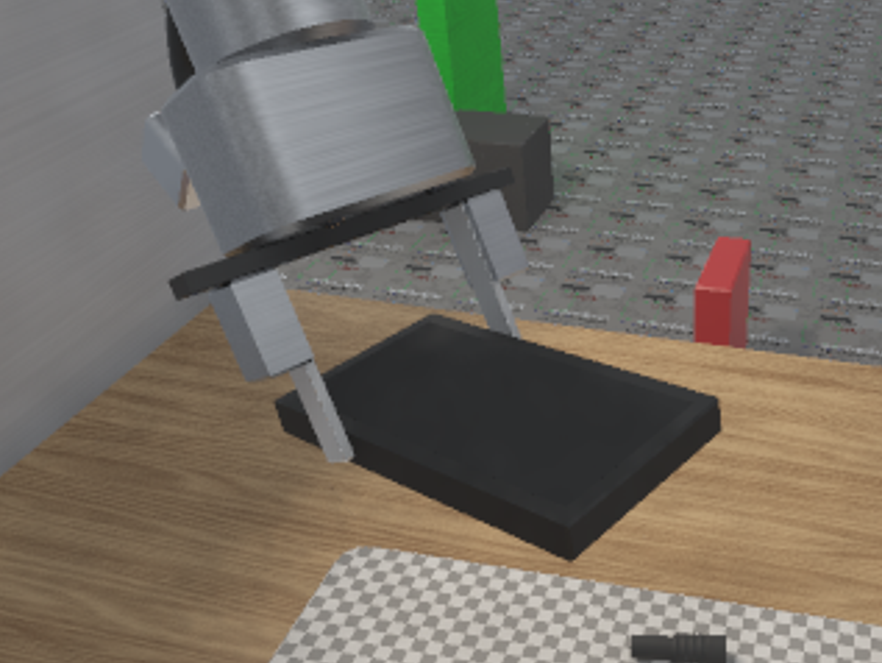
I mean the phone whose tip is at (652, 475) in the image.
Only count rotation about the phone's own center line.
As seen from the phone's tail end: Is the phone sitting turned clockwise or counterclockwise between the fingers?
Clockwise
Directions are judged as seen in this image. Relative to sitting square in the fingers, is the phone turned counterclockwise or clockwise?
Counterclockwise
